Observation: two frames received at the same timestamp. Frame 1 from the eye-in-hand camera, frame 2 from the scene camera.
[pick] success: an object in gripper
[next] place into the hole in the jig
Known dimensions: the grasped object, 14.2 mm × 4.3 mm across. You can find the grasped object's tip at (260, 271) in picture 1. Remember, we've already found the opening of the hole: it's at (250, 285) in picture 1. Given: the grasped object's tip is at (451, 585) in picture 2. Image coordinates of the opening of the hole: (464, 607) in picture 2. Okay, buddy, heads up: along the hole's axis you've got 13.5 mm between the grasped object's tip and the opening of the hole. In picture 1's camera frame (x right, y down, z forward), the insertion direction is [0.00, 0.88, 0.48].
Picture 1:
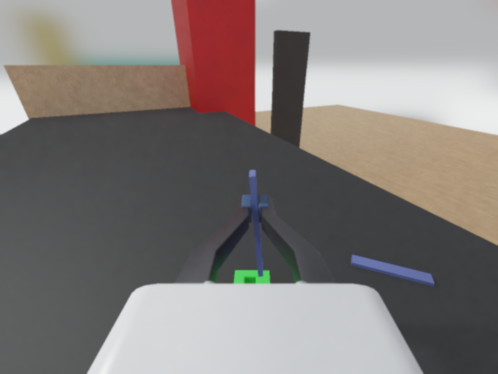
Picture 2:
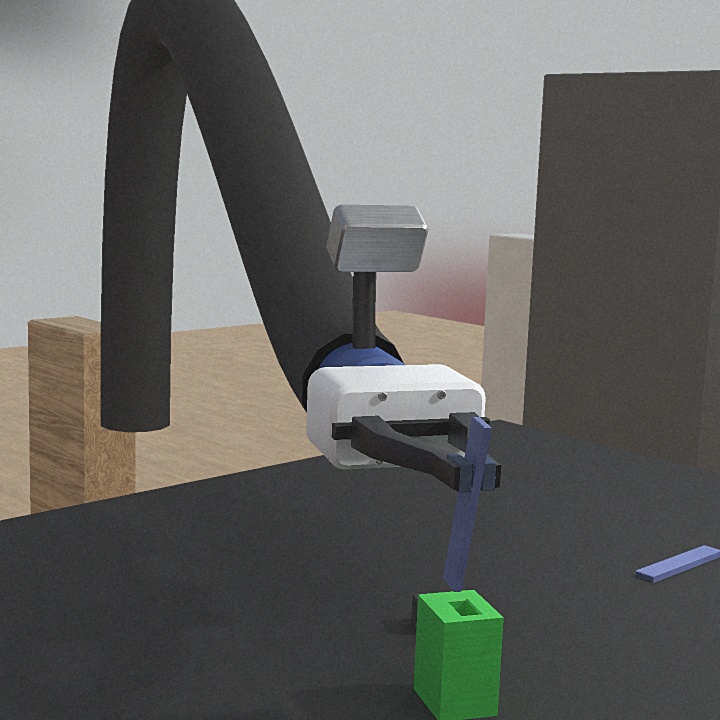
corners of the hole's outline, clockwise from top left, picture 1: (244, 276), (255, 276), (255, 296), (243, 296)
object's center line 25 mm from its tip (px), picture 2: (460, 538)
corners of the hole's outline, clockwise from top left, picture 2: (447, 600), (465, 598), (481, 613), (462, 615)
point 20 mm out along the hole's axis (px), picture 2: (466, 568)
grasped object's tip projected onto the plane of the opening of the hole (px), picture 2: (450, 611)
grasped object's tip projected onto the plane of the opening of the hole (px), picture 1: (260, 282)
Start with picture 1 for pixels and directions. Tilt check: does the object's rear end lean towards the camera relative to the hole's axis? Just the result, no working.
no
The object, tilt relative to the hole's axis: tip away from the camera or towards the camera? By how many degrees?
7° towards
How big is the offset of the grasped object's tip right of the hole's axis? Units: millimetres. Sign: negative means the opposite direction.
+9
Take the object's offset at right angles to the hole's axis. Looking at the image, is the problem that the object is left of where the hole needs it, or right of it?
It's right of it.
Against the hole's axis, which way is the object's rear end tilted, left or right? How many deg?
4° left
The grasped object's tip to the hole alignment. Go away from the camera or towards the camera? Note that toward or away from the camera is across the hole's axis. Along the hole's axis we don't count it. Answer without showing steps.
towards
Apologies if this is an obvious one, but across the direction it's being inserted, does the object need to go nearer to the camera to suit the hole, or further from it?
nearer
